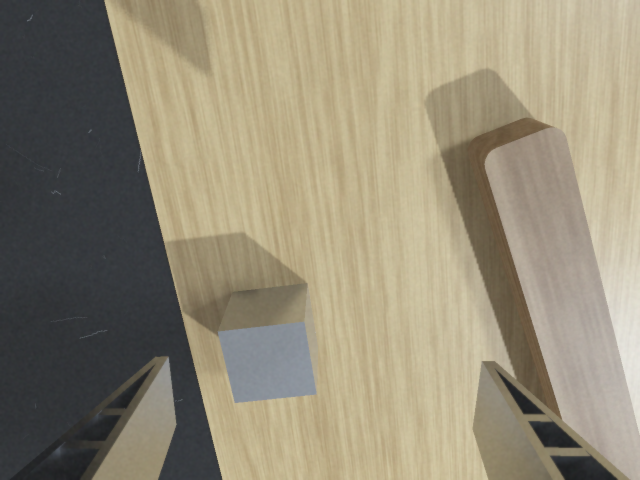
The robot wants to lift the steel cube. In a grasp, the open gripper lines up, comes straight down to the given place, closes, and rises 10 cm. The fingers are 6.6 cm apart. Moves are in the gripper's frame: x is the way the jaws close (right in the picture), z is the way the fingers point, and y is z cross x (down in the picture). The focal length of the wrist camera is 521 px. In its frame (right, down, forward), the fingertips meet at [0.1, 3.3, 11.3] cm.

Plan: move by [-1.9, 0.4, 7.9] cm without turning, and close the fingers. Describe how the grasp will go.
The fingers miss it, and close on air.

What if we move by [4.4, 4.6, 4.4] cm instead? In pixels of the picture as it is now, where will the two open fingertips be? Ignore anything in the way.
[357, 425] and [560, 428]

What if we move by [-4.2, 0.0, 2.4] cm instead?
[39, 332] and [291, 335]

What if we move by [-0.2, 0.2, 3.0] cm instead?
[198, 329] and [440, 332]
